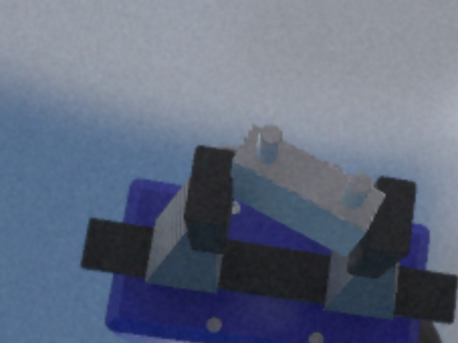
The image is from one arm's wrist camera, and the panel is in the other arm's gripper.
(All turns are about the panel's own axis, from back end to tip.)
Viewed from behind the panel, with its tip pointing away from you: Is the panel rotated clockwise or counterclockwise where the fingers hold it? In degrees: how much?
19 deg counterclockwise

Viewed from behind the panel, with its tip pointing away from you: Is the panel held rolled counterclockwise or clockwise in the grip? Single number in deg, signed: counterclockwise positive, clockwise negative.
19

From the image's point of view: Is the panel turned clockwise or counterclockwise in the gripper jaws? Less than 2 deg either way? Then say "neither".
clockwise

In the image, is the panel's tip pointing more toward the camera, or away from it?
toward

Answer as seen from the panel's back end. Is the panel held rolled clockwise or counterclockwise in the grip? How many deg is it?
19 deg counterclockwise
